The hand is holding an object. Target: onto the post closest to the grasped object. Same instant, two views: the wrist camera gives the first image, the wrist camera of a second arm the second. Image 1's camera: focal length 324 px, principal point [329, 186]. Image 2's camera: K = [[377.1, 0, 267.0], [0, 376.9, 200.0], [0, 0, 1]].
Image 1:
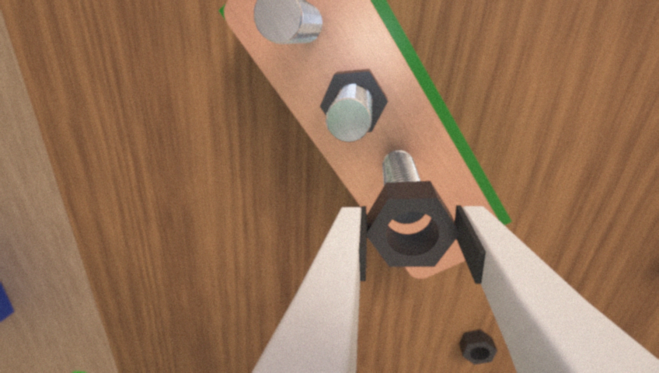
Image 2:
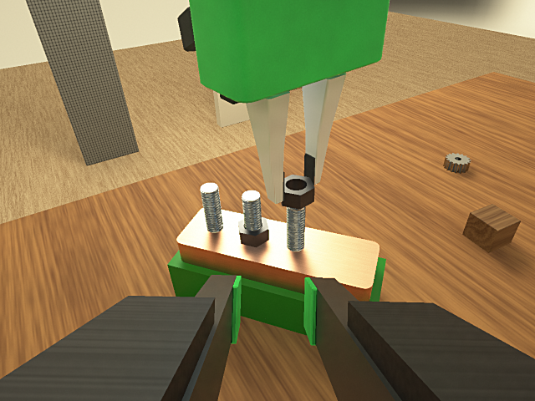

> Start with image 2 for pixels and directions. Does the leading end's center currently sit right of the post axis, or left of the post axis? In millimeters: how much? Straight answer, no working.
left, 0.1 mm
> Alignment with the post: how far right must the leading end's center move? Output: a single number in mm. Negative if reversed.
0.1
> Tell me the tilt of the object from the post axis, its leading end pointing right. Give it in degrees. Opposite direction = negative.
0.1
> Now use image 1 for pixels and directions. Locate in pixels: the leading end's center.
[407, 214]
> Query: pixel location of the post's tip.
[406, 207]
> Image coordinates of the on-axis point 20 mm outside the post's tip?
[412, 236]
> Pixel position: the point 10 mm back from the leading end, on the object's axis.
[410, 228]
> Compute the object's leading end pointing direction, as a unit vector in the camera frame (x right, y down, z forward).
[0.12, -0.41, 0.91]
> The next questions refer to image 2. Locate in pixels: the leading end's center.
[296, 198]
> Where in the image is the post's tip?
[296, 204]
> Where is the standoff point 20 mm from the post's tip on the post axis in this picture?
[296, 183]
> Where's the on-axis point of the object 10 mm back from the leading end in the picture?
[296, 188]
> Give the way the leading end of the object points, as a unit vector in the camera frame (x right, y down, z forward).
[0.03, 0.81, 0.59]
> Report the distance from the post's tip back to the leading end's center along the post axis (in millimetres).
5.3 mm
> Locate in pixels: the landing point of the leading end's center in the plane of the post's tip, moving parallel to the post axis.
[295, 204]
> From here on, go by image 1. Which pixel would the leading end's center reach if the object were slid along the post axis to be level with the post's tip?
[406, 207]
